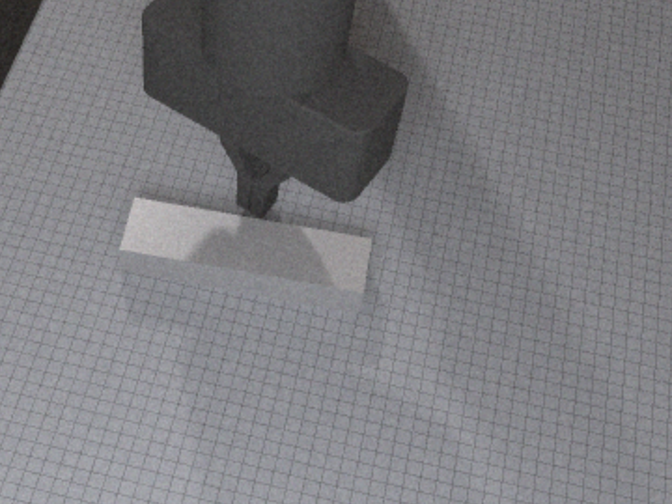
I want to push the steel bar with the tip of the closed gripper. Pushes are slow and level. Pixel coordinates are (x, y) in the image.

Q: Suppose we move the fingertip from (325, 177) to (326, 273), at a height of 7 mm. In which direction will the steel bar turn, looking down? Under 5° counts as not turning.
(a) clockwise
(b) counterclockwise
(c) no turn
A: a
